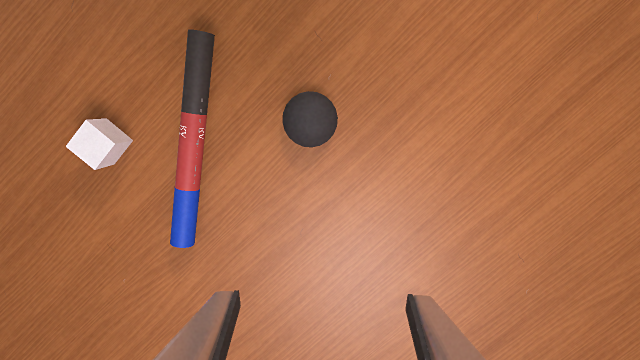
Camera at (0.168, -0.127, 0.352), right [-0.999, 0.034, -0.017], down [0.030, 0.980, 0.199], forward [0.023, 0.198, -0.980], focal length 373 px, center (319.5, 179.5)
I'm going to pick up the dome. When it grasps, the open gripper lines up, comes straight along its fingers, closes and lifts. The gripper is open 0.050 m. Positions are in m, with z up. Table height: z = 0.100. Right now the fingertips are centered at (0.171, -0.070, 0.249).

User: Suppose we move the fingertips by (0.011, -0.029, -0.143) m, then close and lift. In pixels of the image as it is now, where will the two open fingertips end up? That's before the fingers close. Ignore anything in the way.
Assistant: (269, 147) and (345, 149)

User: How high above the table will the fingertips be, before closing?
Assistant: 0.007 m

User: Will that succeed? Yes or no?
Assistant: No

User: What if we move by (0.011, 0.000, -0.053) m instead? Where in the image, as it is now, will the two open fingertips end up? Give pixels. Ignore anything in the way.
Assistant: (243, 237) and (356, 239)

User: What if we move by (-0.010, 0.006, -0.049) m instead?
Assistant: (290, 251) and (406, 254)

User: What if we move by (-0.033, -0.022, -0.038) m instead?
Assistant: (343, 194) and (472, 197)

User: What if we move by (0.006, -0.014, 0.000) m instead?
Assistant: (215, 256) and (385, 259)

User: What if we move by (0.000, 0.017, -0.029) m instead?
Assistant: (260, 298) and (389, 301)

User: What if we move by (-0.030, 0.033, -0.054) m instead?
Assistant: (336, 302) and (445, 304)

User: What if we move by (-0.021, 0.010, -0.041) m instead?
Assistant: (315, 268) and (436, 271)
